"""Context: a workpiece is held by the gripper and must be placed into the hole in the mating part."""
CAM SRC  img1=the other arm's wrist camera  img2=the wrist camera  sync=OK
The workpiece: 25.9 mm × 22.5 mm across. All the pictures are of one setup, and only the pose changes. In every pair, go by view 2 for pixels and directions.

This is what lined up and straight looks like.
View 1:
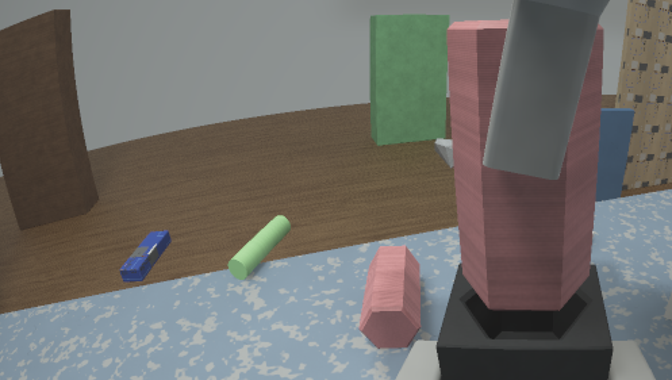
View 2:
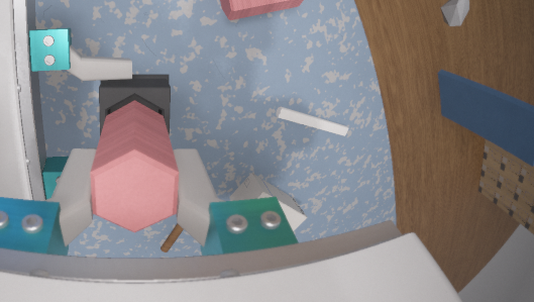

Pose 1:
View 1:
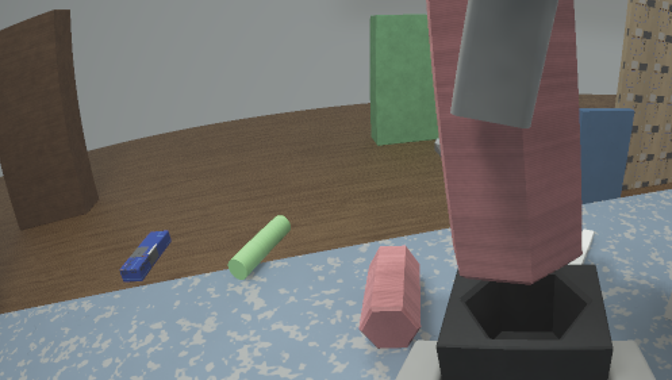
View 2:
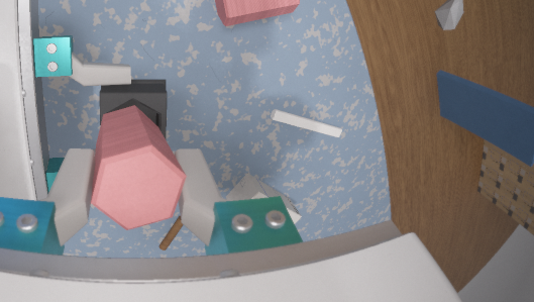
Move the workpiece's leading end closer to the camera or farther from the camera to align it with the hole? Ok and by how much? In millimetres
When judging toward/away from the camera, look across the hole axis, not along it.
farther, 1.9 mm
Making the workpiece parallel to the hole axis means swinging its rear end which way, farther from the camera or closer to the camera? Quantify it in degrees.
farther, 4°

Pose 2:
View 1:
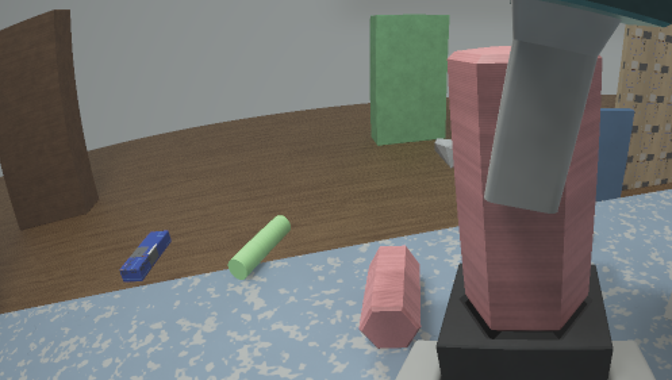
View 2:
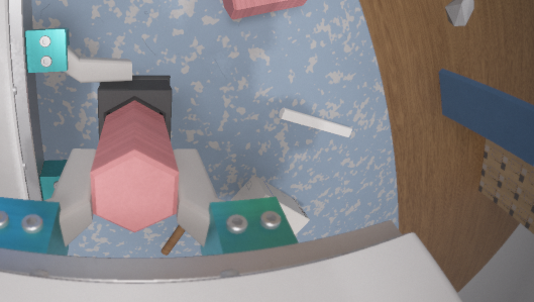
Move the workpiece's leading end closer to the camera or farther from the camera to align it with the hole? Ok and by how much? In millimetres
closer, 0.2 mm
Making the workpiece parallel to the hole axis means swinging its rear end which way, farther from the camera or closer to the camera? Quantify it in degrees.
0°

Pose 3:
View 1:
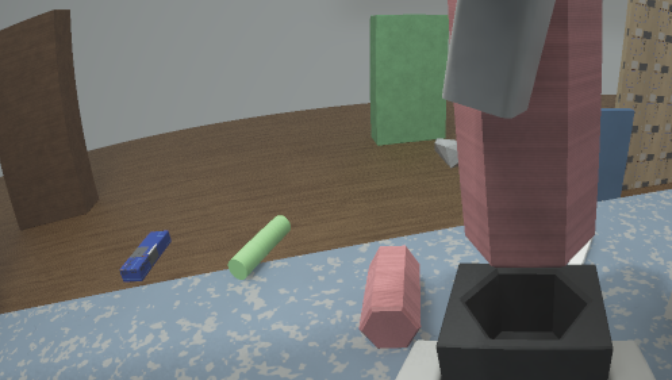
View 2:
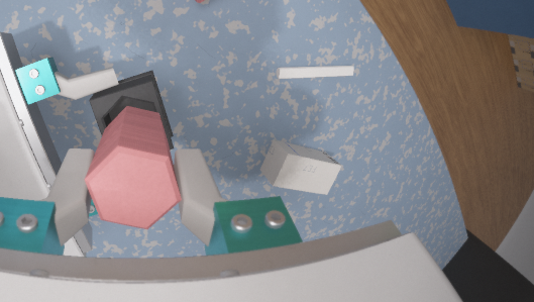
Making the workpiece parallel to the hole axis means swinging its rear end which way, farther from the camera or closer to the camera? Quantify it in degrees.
farther, 1°

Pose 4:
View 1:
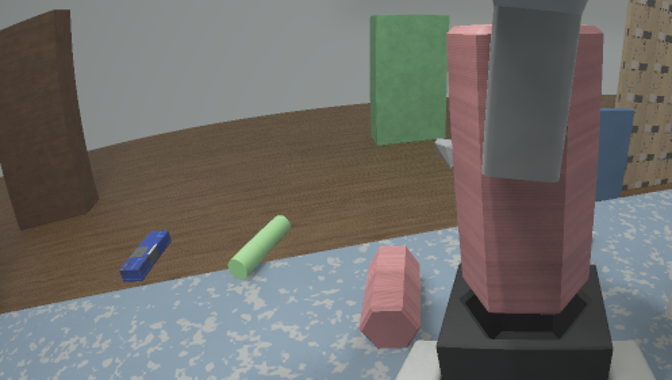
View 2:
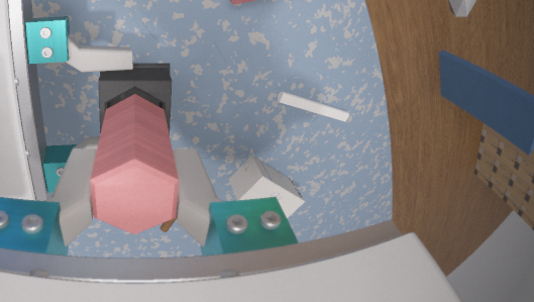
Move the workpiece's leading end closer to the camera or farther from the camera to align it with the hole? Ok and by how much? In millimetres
farther, 0.1 mm
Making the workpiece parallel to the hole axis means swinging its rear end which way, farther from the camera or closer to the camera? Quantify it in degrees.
0°

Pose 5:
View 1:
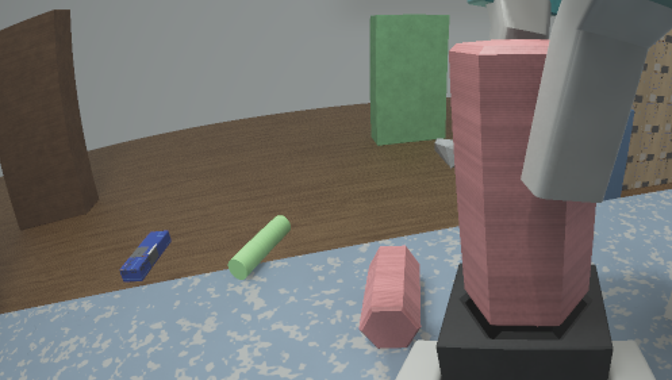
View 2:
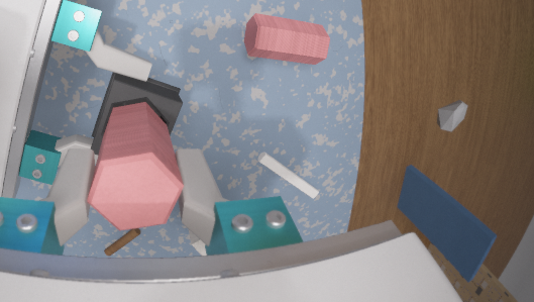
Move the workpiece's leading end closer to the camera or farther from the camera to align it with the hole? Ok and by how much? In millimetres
closer, 0.1 mm
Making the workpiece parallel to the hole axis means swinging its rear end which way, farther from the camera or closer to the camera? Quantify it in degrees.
0°
